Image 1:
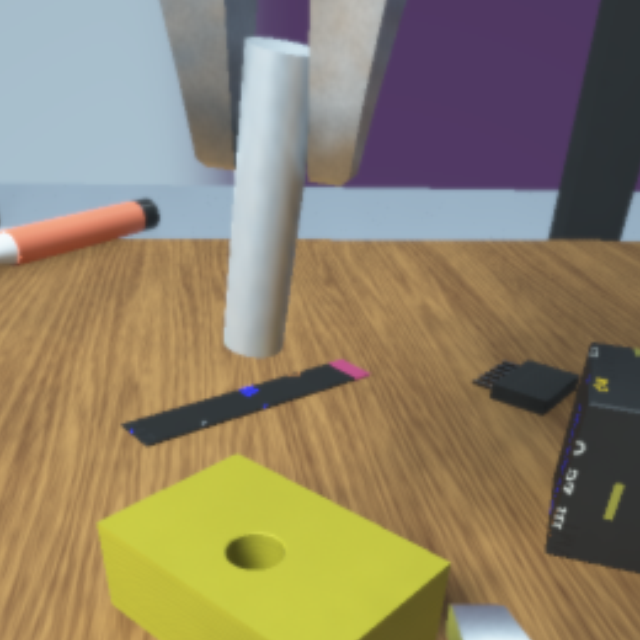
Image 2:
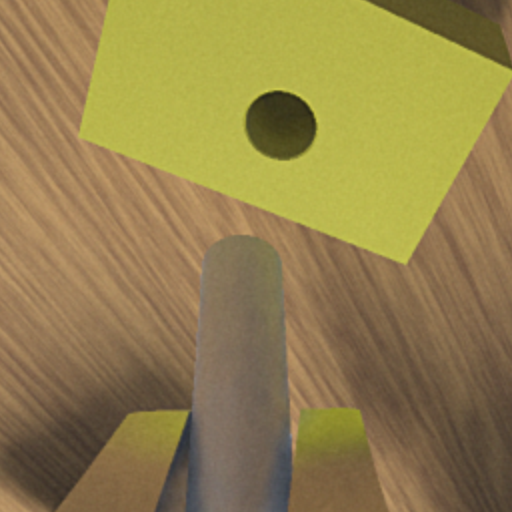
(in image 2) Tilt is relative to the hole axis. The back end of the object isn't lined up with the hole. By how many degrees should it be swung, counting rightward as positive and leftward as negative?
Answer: -8°

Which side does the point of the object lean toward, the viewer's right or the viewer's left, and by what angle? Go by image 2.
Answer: The viewer's left, 8°

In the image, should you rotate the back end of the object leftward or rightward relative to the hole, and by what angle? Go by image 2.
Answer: Leftward, 8°

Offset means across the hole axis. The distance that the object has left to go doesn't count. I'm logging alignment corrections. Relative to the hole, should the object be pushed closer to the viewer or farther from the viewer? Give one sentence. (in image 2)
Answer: It should be pushed farther from the viewer.

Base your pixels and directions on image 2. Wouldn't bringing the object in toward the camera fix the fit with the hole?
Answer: No

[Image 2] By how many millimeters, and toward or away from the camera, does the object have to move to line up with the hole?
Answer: 1 mm away from the camera.
